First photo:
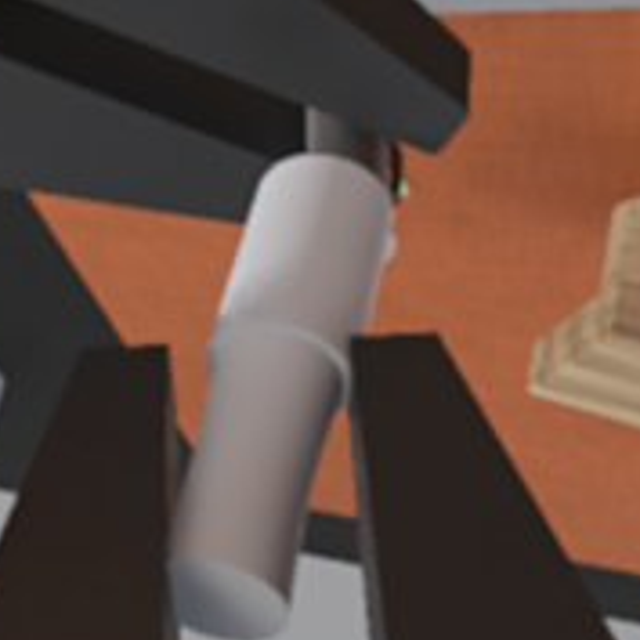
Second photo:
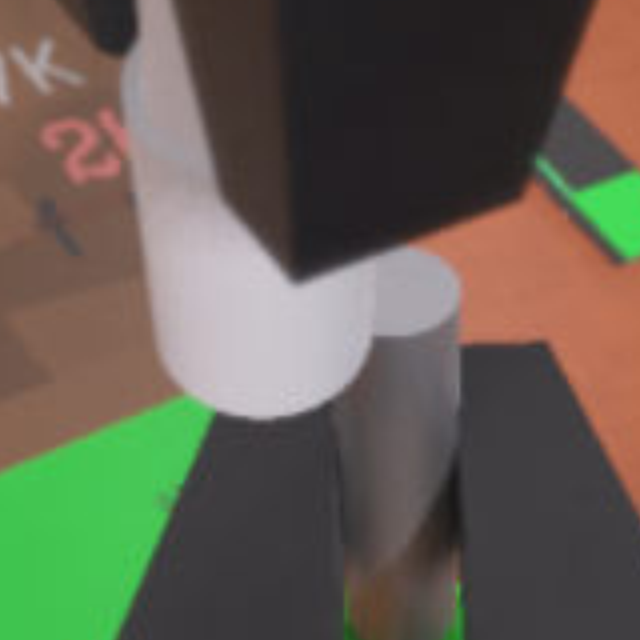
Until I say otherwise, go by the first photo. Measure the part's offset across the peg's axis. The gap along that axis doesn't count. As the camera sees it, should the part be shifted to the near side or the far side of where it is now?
the far side
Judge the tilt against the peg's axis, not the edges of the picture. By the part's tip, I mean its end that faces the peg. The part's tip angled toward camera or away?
away
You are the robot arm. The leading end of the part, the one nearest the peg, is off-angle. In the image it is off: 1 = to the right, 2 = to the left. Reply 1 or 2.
1
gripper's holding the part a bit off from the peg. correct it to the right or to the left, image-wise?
to the right
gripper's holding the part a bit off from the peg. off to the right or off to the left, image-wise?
to the left
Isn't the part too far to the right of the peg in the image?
No
